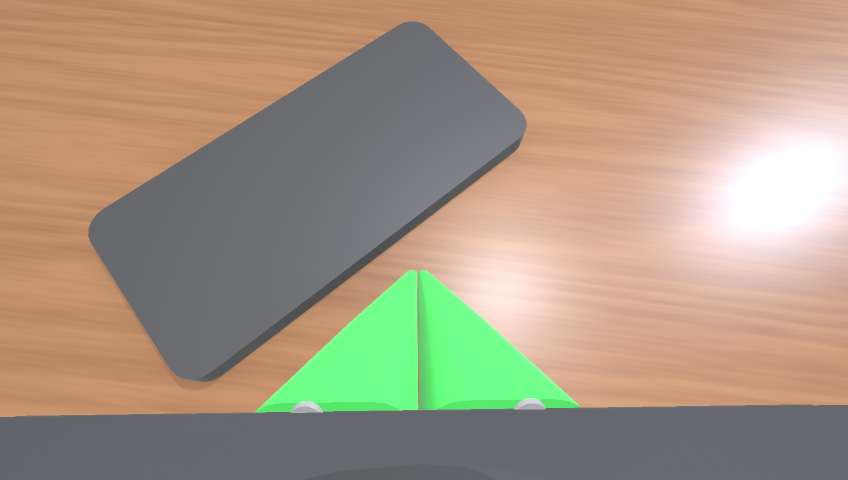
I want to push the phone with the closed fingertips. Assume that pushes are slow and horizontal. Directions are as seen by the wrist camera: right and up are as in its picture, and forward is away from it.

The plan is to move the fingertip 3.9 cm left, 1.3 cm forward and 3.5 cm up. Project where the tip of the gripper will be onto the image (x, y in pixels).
(301, 183)

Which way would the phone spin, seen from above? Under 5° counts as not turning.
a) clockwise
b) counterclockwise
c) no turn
a

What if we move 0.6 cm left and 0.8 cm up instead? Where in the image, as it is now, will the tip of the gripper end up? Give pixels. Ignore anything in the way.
(397, 264)

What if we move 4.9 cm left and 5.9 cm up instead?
(257, 98)
